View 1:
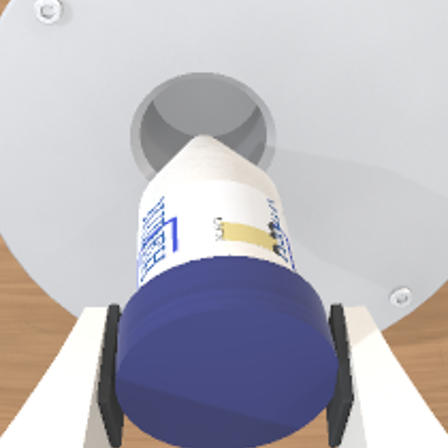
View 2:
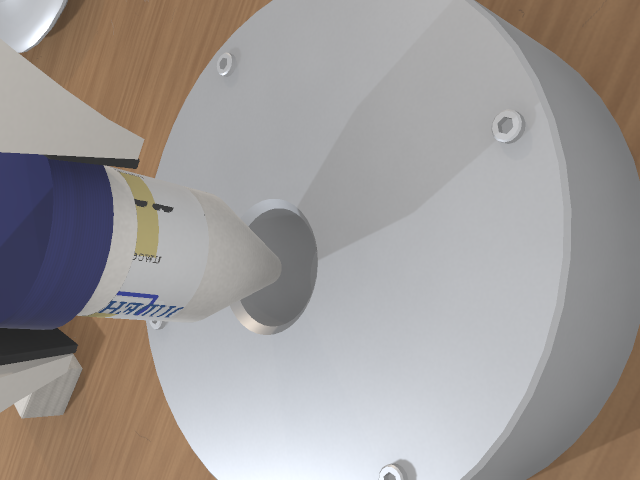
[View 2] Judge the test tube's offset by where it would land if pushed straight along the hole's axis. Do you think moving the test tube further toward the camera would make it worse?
Yes
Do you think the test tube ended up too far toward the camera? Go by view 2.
Yes
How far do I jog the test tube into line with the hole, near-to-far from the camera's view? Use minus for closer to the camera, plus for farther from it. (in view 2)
+1.5 mm
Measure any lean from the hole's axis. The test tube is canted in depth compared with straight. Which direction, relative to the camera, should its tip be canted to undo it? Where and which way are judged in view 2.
Toward the camera
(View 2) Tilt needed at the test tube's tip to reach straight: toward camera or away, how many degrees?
Toward, 5°
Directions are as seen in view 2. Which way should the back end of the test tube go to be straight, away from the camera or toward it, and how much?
Away from the camera, 5 degrees.
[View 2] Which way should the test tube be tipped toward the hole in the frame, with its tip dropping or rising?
rising
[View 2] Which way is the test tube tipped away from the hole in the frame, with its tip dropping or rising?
dropping
